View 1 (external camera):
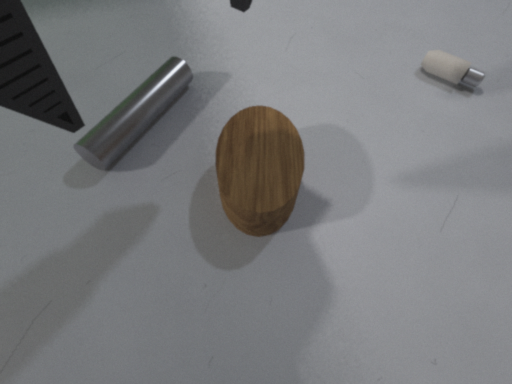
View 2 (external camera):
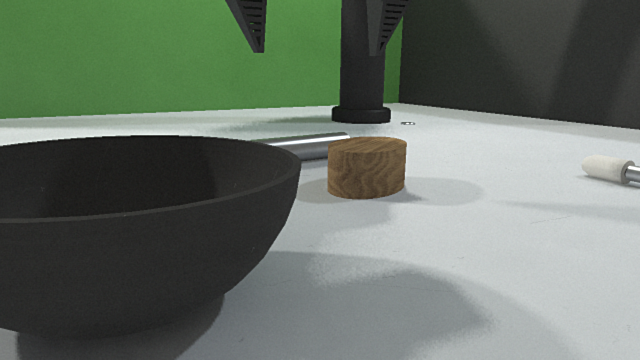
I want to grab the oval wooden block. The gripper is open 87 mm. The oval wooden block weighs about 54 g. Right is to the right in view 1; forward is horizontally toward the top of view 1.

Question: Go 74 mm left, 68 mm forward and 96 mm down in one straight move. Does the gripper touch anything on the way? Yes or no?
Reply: Yes
